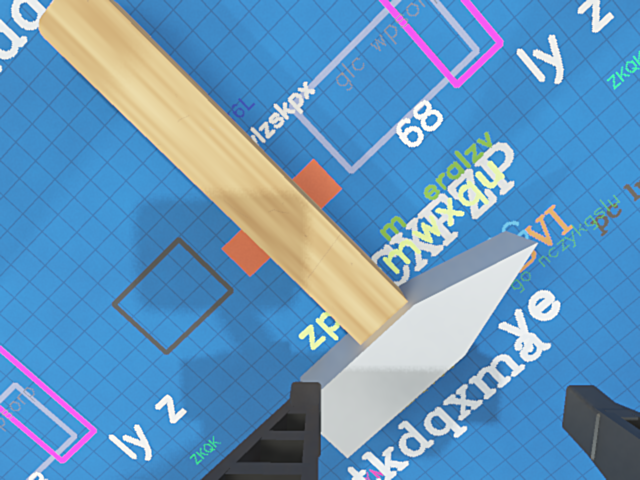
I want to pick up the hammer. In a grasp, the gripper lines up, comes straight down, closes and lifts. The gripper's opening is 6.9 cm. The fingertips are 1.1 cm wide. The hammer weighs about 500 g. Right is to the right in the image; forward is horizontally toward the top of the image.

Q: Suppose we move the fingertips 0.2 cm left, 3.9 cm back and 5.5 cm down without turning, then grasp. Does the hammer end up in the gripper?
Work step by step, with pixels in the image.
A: Open fingertips: [315, 416] and [477, 418]
Their height above the table: 0.5 cm
Way in: clear.
The fingers overlap it by 2.2 cm from their tips.
They meet a corner or a slope.
That's too steep for friction to hold.
Answer: No.
